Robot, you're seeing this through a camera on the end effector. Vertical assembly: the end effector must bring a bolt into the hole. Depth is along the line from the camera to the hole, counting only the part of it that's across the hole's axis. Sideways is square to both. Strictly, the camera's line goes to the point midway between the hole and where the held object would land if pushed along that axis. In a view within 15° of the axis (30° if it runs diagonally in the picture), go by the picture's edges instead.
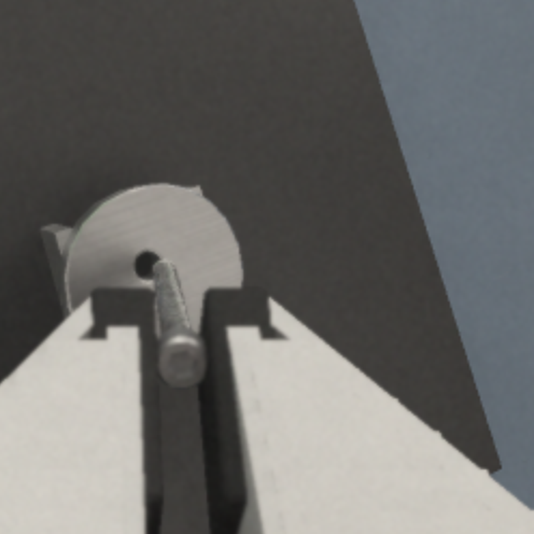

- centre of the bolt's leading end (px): (164, 271)
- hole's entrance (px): (148, 266)
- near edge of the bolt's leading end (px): (153, 266)
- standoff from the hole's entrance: 0.74 cm
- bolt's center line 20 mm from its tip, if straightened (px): (214, 286)
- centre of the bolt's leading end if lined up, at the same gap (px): (163, 270)
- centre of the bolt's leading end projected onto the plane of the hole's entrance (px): (149, 266)

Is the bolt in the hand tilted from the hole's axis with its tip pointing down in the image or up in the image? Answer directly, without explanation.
up

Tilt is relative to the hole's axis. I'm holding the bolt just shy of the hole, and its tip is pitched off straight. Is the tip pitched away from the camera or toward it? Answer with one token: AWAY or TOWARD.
AWAY

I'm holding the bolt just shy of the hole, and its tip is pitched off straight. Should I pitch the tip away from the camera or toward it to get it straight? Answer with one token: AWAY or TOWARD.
TOWARD
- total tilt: 20 deg
